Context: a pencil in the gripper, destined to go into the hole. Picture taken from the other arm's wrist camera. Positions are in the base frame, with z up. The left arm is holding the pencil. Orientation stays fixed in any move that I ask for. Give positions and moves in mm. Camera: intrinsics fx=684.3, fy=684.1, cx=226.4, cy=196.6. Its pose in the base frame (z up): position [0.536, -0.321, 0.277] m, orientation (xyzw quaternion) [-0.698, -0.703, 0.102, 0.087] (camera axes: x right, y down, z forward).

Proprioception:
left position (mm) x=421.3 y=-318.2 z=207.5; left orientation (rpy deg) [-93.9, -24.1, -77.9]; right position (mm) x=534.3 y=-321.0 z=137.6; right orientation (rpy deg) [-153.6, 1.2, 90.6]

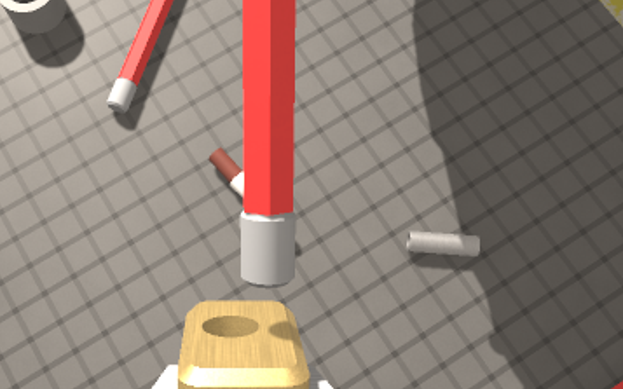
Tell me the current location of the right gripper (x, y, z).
x=534.3 y=-321.0 z=137.6
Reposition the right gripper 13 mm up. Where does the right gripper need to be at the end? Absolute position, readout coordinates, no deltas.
x=534.3 y=-321.0 z=150.6
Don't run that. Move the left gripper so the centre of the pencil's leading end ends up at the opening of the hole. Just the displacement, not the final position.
x=7.3 y=-6.6 z=-8.1
